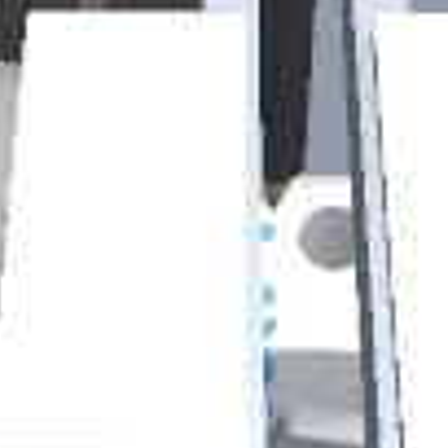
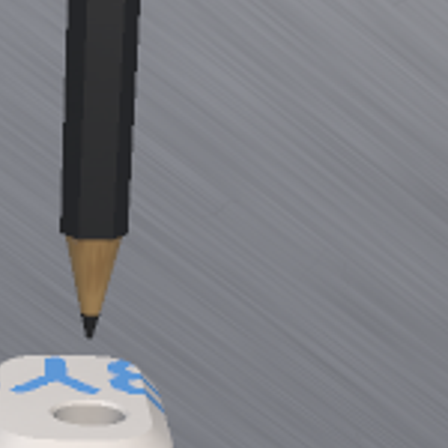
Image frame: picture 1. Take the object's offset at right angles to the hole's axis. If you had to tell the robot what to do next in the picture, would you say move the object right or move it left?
I'd say move it right.
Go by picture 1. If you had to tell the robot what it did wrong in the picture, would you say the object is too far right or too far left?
I'd say it's too far left.
